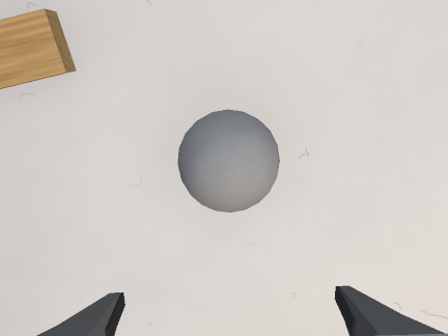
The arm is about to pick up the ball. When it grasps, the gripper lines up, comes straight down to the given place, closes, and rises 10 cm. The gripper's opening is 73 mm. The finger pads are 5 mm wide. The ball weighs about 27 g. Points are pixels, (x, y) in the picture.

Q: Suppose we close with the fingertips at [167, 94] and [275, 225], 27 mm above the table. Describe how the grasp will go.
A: It's held firmly, and lifts cleanly.
